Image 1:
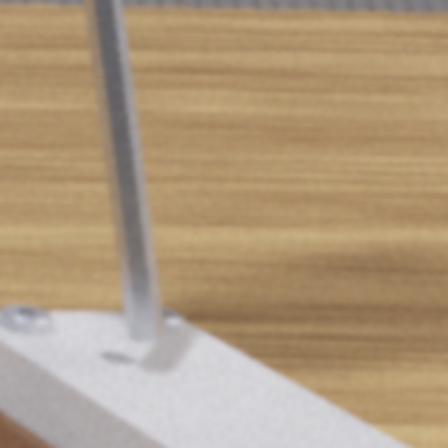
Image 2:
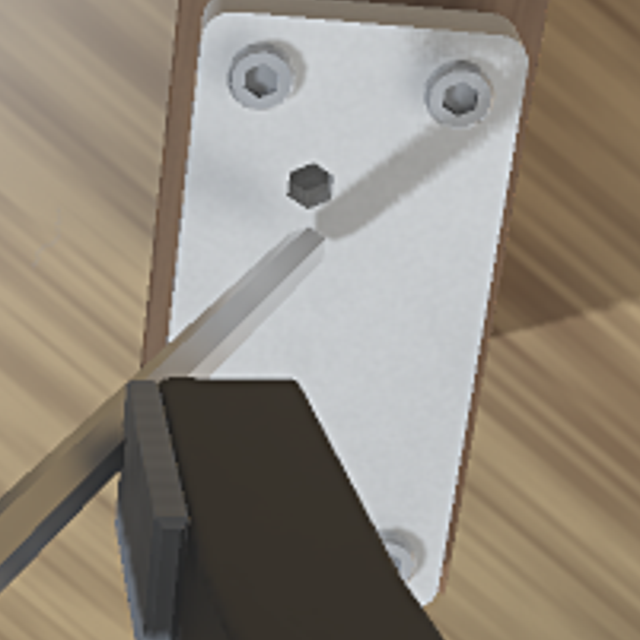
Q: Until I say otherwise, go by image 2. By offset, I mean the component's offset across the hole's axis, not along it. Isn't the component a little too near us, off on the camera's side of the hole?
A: No
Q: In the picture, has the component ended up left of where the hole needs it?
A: Yes
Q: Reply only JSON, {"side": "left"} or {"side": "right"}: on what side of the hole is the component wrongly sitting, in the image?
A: {"side": "left"}
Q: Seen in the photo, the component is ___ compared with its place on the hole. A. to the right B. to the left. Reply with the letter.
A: B
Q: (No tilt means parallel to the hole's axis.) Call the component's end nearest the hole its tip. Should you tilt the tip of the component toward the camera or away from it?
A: toward
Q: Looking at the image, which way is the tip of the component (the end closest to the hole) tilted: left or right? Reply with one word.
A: right
